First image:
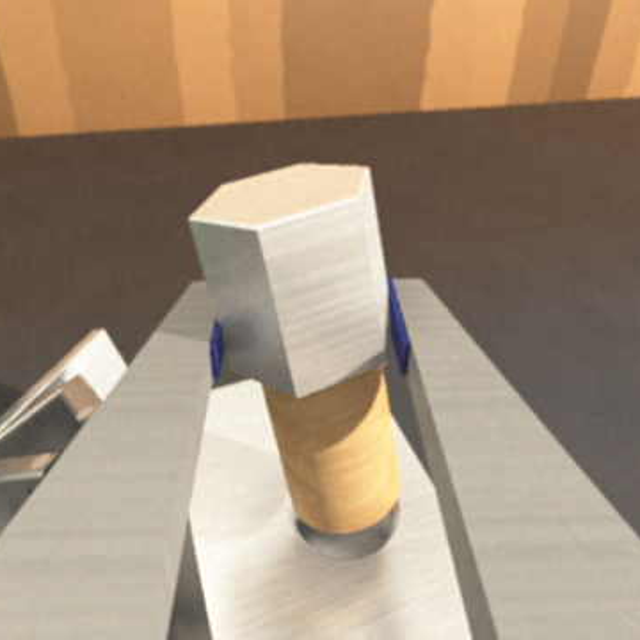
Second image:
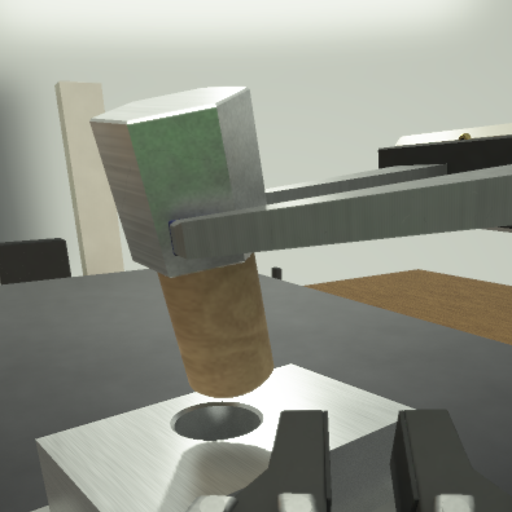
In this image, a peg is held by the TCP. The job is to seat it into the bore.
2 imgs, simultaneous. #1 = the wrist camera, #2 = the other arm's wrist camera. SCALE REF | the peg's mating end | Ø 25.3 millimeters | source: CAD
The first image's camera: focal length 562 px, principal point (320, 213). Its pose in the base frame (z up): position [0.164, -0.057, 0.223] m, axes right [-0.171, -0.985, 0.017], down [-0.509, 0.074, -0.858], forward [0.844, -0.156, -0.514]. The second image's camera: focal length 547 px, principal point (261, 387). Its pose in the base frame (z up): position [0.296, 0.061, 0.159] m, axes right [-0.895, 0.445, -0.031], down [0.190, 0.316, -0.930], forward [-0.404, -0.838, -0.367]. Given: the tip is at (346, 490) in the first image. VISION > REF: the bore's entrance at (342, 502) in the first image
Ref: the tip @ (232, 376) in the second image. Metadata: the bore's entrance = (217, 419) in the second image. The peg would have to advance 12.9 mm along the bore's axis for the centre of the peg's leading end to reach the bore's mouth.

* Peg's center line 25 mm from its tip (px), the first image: (327, 401)
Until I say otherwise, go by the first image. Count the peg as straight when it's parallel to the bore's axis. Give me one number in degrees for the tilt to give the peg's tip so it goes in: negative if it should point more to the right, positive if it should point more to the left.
+12°
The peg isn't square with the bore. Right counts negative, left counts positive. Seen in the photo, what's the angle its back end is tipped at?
12°
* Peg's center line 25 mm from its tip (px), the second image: (214, 300)
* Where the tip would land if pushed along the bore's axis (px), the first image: (344, 523)
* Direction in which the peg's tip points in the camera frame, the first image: [0.18, 0.93, 0.33]
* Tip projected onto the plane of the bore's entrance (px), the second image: (234, 416)
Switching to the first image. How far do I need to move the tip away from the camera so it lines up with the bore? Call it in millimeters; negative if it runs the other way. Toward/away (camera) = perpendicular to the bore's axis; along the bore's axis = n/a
5.3
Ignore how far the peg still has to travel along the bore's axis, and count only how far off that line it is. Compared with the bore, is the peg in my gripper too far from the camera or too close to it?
It's too close to the camera.
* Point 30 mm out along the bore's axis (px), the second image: (210, 321)
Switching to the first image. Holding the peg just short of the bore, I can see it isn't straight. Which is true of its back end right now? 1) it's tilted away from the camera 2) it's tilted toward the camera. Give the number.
1
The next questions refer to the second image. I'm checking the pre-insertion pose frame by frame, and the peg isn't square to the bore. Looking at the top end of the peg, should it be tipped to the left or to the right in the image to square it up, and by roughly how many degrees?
To the right, about 8°
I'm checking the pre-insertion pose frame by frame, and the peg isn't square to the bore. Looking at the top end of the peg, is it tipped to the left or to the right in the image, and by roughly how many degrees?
To the left, about 8°
